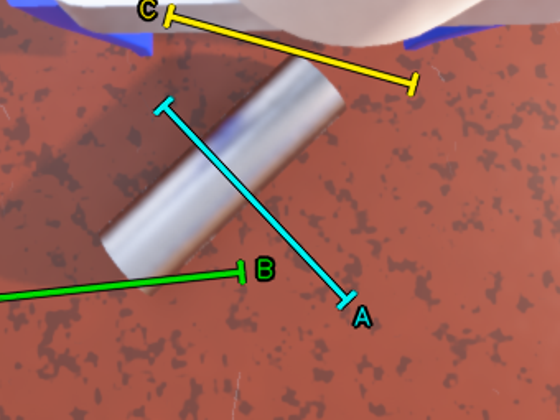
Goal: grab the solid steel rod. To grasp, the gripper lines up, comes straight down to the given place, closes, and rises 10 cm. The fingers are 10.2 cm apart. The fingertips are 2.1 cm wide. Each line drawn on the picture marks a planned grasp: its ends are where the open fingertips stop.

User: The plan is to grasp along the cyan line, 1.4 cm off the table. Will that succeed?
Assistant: Yes.
